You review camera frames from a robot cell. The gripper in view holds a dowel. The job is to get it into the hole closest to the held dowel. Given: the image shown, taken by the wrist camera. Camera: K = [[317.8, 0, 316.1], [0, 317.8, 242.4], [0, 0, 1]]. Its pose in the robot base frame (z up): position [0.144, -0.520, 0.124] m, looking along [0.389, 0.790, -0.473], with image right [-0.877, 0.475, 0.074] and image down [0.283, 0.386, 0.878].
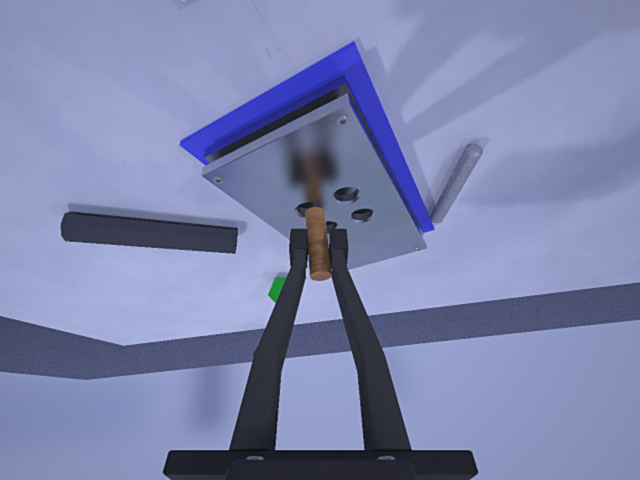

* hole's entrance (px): (308, 210)
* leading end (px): (315, 212)
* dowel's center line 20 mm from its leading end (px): (317, 242)
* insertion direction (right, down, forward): [-0.07, -0.88, 0.47]
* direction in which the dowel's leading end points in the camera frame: [-0.08, -0.85, 0.52]
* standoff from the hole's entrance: 2.0 mm
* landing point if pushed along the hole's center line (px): (314, 210)

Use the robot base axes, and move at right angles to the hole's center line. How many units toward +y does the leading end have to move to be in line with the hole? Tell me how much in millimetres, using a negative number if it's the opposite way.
-1.9

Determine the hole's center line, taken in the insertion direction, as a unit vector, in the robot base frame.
[0.00, 0.00, -1.00]

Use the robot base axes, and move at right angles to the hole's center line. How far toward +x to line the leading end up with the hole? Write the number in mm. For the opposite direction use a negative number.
3.2

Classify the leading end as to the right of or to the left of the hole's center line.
right

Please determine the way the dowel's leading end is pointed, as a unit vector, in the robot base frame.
[0.03, 0.04, -1.00]
